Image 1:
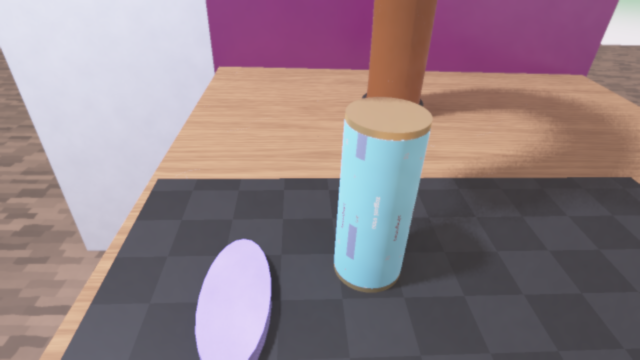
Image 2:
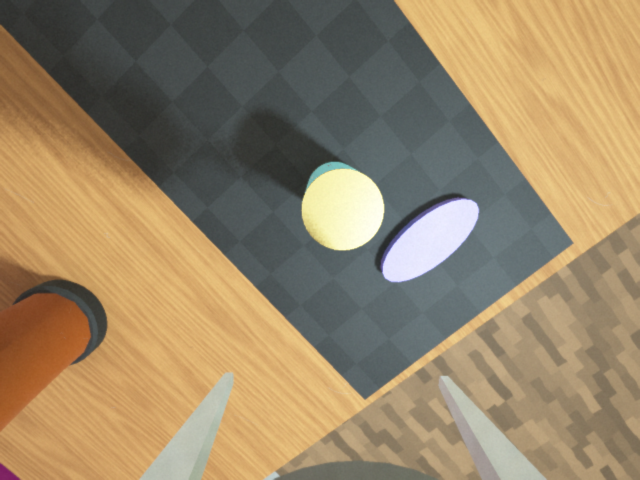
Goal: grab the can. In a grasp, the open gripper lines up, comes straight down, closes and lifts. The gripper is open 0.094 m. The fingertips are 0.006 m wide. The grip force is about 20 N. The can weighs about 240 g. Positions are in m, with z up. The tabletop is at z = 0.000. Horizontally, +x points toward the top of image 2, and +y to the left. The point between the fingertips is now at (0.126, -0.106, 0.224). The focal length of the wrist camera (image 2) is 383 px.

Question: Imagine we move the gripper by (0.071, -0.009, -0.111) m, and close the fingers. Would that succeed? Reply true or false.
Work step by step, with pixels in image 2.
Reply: Open fingertips: (275, 194) and (410, 196)
Their height above the table: 0.113 m
Way in: clear.
The fingers overlap it by 0.021 m from their tips.
Width at the pads: 0.052 m
Once gripped, the pads press on it about 5° from head-on.
Weight: about 240 g
Center of mass: (337, 197), 0.008 m horizontally from the middle of where it's gripped
The pads can hold that.
Answer: true

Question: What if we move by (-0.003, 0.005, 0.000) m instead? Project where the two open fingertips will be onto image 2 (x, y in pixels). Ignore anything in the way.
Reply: (223, 383) and (428, 386)
